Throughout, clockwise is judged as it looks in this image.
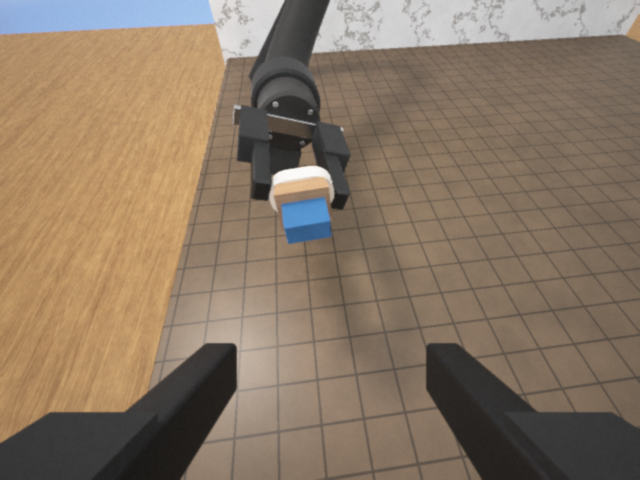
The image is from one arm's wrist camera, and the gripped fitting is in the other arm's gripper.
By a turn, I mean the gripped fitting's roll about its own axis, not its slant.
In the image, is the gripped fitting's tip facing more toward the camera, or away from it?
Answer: Toward

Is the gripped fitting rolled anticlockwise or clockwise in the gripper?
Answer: Anticlockwise

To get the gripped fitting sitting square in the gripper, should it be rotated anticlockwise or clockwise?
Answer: Clockwise
